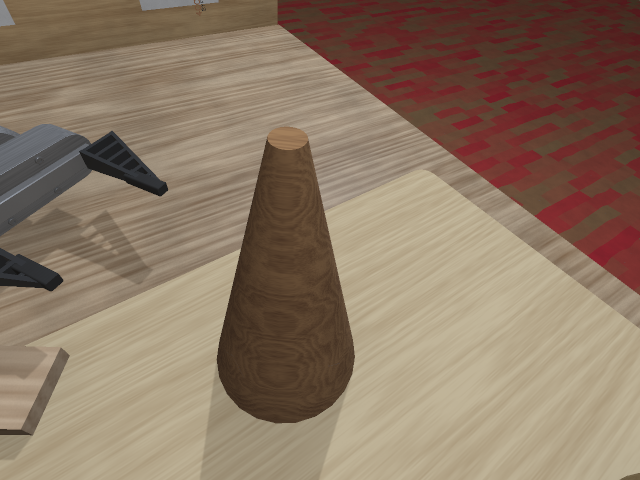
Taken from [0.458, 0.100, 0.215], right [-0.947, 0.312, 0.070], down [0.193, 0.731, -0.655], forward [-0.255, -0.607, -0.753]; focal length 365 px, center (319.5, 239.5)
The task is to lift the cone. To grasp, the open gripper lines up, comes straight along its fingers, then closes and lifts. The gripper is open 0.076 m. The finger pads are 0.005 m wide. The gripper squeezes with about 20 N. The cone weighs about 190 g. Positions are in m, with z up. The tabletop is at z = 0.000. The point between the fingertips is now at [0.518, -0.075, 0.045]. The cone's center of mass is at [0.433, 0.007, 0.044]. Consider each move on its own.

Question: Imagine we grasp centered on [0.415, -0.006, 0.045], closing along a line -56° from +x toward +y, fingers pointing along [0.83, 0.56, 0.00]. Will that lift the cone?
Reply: No

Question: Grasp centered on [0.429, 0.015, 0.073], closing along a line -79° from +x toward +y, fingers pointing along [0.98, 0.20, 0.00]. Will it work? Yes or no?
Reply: Yes

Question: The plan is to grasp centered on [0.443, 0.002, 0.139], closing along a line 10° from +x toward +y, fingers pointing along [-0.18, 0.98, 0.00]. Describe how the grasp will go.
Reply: A finger catches its edge, and pushes it aside.

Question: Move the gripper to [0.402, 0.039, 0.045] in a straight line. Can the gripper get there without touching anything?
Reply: No

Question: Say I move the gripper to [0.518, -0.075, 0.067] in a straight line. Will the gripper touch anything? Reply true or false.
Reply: false

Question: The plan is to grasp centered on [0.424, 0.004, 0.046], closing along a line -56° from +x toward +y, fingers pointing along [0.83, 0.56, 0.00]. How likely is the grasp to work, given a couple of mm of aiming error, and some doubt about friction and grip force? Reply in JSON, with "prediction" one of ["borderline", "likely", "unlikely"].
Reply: {"prediction": "borderline"}
